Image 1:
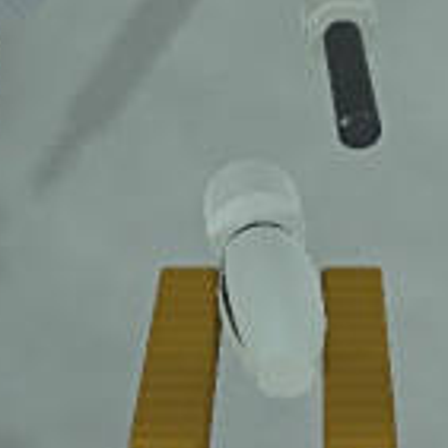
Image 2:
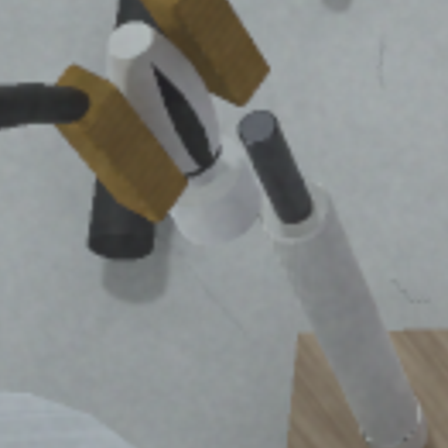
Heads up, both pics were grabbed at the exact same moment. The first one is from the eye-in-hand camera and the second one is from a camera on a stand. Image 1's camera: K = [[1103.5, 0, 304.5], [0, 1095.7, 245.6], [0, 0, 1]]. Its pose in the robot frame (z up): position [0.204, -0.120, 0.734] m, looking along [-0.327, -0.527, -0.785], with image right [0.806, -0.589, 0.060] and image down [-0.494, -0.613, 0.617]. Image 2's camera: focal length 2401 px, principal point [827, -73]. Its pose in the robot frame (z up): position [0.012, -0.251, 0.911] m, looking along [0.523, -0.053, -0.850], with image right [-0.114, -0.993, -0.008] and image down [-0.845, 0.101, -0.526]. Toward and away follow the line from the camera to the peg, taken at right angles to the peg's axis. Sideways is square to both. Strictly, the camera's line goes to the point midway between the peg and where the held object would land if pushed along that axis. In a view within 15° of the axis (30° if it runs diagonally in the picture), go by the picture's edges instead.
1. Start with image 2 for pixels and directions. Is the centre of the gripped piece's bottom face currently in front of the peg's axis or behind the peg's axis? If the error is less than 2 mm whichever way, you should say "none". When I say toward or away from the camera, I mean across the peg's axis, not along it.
in front

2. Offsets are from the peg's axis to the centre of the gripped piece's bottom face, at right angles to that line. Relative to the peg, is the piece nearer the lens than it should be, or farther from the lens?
Nearer

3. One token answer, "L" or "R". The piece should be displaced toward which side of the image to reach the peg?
R

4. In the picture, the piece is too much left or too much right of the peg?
Too much left

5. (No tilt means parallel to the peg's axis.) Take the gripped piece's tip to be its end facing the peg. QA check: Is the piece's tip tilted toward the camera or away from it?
The tip is tilted 9° toward the camera.

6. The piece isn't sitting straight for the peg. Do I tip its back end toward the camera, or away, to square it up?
Toward
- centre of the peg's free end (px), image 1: [360, 133]
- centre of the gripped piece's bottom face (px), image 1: [250, 199]
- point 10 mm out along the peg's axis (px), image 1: [368, 177]
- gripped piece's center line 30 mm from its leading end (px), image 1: [277, 334]
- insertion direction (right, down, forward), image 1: [-0.06, -0.62, 0.78]
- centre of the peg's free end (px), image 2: [257, 126]
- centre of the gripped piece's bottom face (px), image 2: [220, 209]
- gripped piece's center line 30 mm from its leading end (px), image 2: [148, 75]
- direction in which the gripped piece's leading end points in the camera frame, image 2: [0.10, 0.63, 0.77]
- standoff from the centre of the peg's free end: 6 mm
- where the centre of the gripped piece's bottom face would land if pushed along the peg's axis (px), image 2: [229, 227]
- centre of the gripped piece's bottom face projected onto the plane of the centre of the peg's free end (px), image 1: [249, 174]

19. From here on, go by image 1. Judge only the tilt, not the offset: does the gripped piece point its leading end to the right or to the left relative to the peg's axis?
left

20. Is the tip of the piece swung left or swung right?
It's swung left.
